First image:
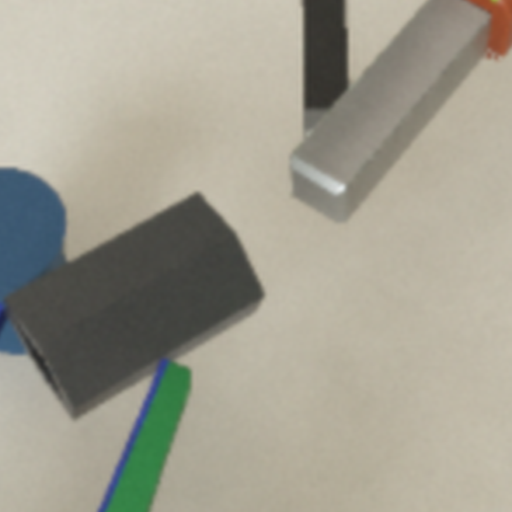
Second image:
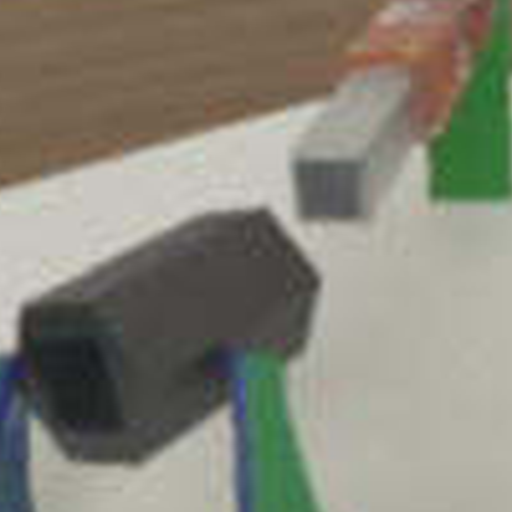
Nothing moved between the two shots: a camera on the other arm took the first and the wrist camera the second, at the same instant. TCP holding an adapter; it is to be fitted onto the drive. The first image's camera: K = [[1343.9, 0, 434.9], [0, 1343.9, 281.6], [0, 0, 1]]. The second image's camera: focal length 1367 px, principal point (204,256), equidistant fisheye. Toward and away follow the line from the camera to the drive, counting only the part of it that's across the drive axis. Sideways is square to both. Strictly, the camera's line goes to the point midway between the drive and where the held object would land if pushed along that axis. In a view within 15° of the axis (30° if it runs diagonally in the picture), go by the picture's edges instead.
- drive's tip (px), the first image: (313,195)
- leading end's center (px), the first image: (228,252)
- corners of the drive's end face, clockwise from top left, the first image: (289,164), (337,193), (336,224), (290,196)
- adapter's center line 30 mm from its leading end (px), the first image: (84,334)
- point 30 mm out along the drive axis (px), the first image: (211,314)
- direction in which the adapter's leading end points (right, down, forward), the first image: [0.79, -0.49, 0.36]
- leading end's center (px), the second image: (253,280)
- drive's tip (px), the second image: (328,189)
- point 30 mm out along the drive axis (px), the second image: (278,264)
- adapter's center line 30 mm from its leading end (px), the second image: (122,359)
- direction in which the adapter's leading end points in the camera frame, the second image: [0.60, -0.33, 0.72]
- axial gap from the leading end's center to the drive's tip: 14.7 mm
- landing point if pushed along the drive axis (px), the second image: (278,244)
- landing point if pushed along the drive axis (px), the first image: (275,198)
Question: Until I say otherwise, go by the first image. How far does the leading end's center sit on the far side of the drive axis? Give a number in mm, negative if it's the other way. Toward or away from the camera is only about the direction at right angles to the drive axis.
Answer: 11.8
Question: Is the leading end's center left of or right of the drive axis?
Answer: left
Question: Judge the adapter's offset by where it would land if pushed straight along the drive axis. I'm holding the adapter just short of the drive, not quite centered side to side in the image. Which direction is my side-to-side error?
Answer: Leftward.
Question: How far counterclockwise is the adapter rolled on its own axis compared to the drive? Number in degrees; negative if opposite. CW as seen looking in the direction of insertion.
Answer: 12
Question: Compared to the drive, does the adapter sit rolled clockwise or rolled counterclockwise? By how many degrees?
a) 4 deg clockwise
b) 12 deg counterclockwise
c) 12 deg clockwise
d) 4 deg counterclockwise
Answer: b
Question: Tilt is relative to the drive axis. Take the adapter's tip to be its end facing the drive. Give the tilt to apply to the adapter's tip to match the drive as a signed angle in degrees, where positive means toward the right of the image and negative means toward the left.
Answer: -19°
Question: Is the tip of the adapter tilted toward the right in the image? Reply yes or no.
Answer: yes
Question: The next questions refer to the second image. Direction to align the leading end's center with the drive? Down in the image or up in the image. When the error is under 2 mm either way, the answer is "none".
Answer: up
